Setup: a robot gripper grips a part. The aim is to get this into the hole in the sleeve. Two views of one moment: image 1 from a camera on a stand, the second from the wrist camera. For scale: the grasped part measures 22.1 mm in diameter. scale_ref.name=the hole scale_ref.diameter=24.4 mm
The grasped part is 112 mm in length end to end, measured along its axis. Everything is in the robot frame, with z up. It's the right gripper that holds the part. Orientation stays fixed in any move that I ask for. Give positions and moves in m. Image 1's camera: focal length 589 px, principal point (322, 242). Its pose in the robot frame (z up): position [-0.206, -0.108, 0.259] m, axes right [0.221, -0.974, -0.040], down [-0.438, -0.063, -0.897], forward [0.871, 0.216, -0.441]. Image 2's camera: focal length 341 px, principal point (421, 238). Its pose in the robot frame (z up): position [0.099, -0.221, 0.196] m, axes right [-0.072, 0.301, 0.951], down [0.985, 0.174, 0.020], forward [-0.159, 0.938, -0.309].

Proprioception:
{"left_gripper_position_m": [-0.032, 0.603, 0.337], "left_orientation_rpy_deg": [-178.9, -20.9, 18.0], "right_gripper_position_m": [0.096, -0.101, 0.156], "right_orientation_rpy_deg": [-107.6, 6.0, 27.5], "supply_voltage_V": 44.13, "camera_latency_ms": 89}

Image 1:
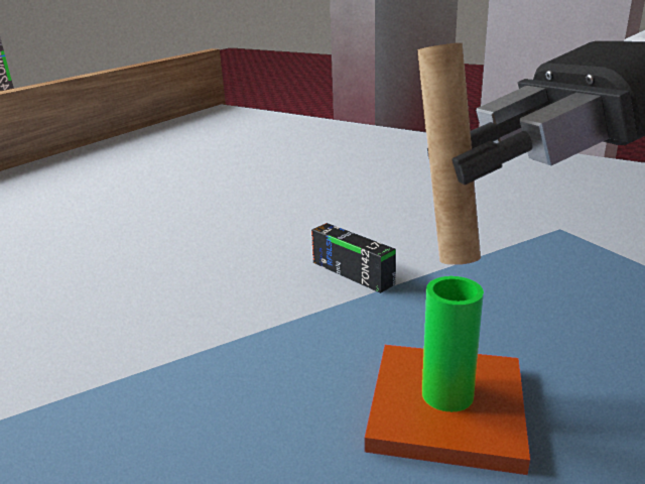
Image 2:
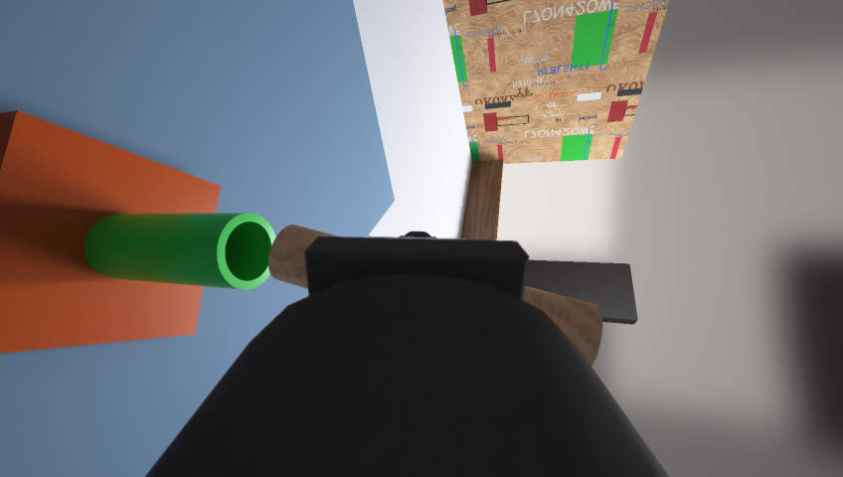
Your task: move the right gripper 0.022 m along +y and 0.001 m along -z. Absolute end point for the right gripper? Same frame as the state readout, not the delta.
[0.096, -0.079, 0.155]
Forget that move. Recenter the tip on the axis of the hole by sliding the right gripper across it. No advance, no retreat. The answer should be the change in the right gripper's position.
[0.000, 0.002, 0.000]
